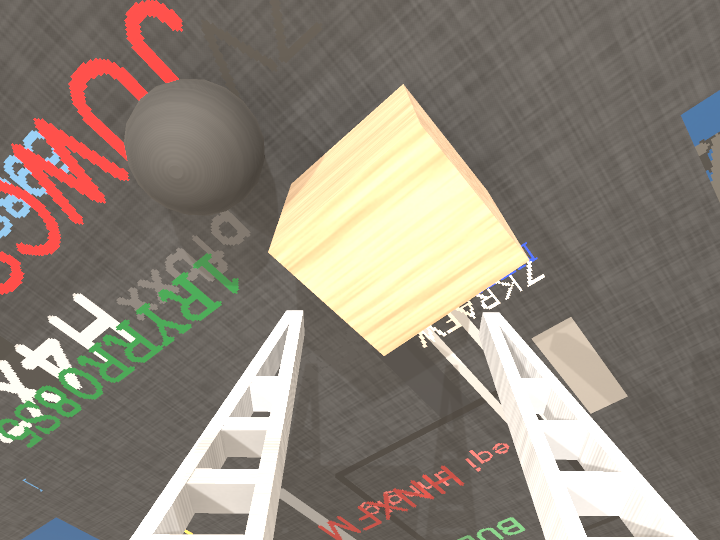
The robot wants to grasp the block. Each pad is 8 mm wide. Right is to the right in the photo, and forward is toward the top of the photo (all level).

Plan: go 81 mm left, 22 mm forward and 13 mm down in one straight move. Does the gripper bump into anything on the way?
Yes
